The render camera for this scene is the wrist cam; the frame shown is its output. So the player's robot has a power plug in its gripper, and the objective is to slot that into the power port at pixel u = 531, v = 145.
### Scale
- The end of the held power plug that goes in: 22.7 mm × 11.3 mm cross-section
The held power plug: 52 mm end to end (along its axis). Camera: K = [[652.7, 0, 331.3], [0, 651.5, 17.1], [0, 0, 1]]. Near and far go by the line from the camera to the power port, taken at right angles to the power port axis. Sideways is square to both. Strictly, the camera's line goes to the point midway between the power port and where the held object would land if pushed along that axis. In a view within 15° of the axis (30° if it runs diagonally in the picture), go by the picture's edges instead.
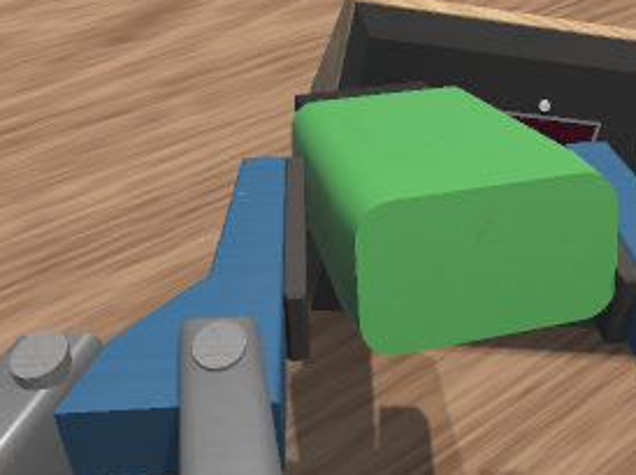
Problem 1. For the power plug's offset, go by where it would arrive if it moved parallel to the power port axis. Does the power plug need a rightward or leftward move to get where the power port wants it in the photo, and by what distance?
Rightward, 25.0 mm

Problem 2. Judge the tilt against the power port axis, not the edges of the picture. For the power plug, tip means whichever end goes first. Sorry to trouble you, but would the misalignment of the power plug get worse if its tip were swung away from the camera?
Yes

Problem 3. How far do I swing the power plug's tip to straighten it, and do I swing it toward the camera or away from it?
9°, toward the camera

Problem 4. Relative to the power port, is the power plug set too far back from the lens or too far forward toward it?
Too far forward toward the lens, 23.0 mm.

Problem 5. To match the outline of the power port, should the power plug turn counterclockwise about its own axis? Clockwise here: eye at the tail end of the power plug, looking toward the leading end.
no

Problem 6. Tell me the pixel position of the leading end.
(360, 119)

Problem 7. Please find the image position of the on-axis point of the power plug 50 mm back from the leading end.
(484, 254)

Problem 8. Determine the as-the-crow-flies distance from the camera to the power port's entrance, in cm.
13.0 cm

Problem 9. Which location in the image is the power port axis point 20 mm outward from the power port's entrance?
(579, 212)

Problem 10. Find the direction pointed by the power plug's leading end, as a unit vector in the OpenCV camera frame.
[-0.20, -0.12, 0.97]

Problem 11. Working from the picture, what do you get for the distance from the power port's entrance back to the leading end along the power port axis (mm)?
2.6 mm

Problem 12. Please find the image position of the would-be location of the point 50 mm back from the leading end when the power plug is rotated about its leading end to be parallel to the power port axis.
(430, 359)

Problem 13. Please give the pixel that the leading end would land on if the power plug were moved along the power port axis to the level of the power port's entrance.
(358, 111)

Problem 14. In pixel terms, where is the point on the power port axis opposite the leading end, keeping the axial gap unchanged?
(536, 153)
